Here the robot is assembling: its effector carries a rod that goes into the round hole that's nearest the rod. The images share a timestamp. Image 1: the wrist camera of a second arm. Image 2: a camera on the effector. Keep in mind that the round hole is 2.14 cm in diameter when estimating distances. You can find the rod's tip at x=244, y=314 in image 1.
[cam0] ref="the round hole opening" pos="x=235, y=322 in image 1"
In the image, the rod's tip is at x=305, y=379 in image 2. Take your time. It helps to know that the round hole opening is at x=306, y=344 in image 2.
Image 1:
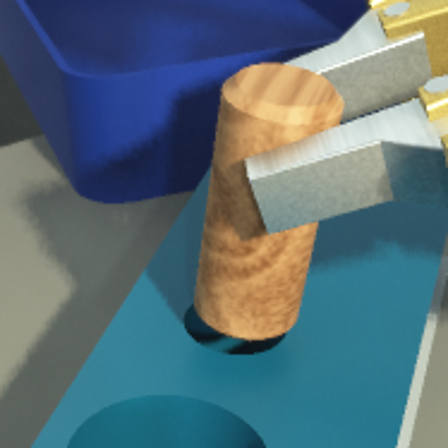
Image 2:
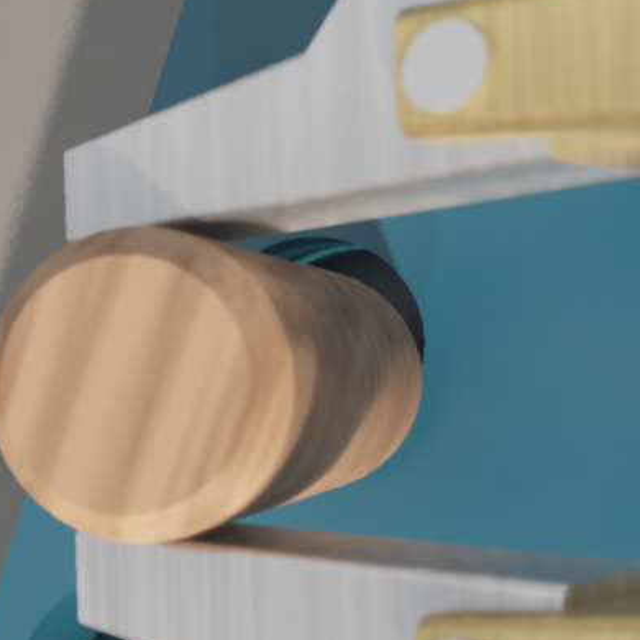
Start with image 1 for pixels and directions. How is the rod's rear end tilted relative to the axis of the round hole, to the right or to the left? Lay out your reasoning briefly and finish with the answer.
Tip at x=244, y=314
30 mm back along its center line: x=268, y=180
If it were straight, that would be at x=260, y=179
The difference has a component of 7.5 px to the right
At about 5.56 px/mm, that's 7.5 / 5.56 = 1.3 mm
Its rear end leans asin(1.3 / 30) = 2° that way, so its tip points to the left
Answer: right

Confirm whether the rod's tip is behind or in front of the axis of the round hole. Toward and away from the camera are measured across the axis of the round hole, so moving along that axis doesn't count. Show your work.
Image 1: tip at x=244, y=314, round hole at x=235, y=322
Image 2: tip at x=305, y=379, round hole at x=306, y=344
Let g be the gap along the axis, d the offset away from image 1's camera, and s the offset to the right in image 1
s ≈ 1.7 mm
In image 1 it looks 1.8 mm out along the axis: 0.81 g + 0.59 d = 1.8
In image 2 it looks 3.3 mm across the axis (down is positive): -1.0 d + 0.05 s = 3.3
Solving: g = 4.6 mm, d = -3.2 mm
Answer: in front

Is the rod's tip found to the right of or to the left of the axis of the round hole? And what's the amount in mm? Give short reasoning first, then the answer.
Tip at x=244, y=314, round hole at x=235, y=322
Gap along the axis ≈ 4.5 mm
Pushed straight in, it lands at x=242, y=333
Its miss has a component of 8.2 px to the right
Scale that way ≈ 4.91 px/mm
Offset = 8.2 / 4.91 = 1.7 mm
Answer: right, 1.7 mm
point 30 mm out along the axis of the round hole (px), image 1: x=250, y=191
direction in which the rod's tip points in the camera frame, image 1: [-0.10, 0.74, 0.67]
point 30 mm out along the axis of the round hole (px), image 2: x=195, y=336
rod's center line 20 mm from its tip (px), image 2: x=244, y=381
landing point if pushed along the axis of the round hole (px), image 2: x=319, y=379

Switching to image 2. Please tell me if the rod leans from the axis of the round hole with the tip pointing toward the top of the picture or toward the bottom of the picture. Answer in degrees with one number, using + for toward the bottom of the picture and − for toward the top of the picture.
0
